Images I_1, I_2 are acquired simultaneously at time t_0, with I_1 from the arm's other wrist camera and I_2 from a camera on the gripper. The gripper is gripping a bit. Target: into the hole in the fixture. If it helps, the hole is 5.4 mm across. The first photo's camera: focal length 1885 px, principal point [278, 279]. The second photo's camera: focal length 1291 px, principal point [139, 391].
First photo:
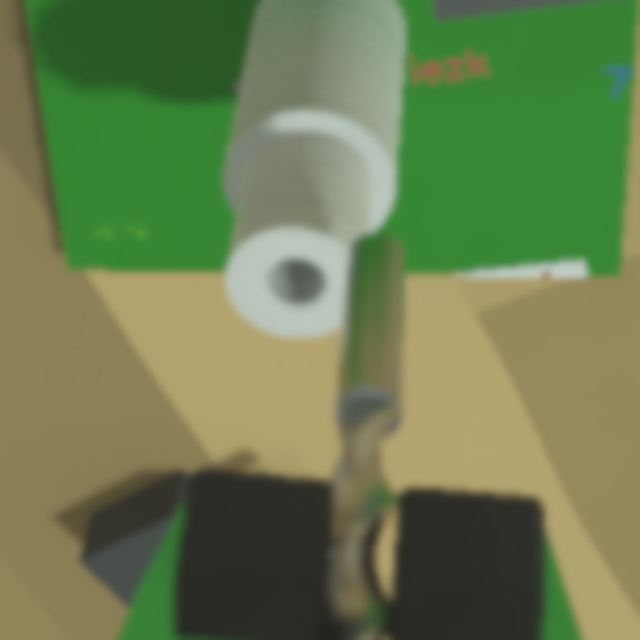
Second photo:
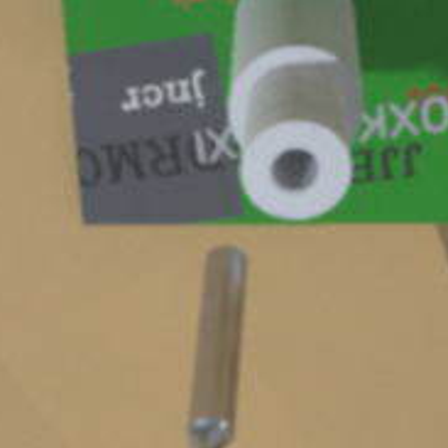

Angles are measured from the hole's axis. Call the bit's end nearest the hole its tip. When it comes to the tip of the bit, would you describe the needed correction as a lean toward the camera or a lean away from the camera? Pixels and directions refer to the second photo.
Away
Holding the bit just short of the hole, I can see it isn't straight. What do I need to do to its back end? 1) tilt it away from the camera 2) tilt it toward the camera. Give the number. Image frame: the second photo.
2
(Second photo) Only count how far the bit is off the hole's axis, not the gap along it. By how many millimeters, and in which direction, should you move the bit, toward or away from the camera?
8.0 mm toward the camera
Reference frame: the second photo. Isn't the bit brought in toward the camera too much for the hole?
No
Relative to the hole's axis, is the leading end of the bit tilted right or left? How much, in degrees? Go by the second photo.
1 degree right
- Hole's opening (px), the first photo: [295, 284]
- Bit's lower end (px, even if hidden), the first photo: [376, 255]
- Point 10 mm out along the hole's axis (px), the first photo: [285, 356]
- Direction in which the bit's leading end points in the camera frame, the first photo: [0.07, -0.46, 0.89]
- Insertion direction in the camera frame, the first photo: [0.09, -0.61, 0.78]
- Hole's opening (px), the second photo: [295, 171]
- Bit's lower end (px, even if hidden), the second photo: [226, 258]
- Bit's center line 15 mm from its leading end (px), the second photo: [217, 354]
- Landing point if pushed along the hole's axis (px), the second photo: [228, 231]
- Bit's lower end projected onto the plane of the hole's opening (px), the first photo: [380, 213]
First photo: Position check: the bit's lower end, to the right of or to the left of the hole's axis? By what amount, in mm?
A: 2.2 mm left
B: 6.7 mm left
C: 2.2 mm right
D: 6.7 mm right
D
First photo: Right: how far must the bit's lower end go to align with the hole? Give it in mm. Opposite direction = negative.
-6.7
